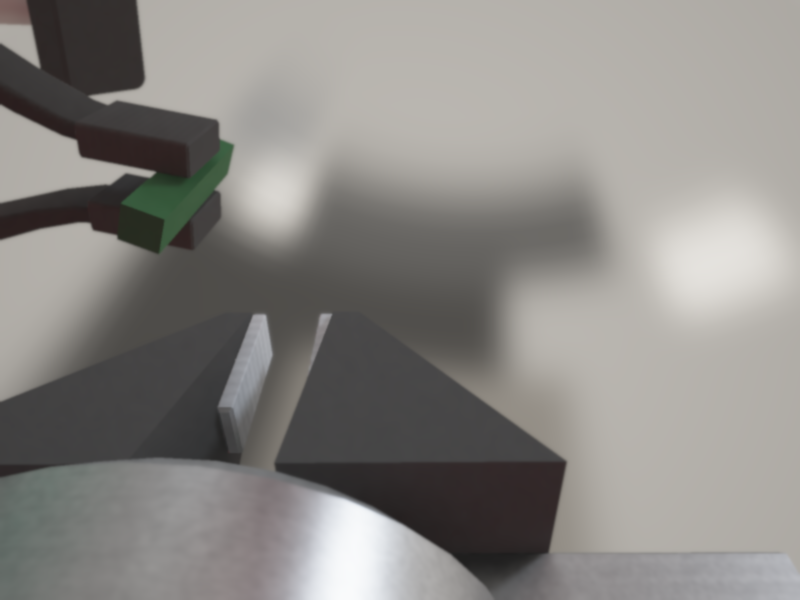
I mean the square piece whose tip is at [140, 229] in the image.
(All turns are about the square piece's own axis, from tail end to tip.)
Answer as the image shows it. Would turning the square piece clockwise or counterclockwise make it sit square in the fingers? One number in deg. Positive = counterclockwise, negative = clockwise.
12

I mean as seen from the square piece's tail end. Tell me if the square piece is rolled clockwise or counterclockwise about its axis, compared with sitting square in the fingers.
Counterclockwise
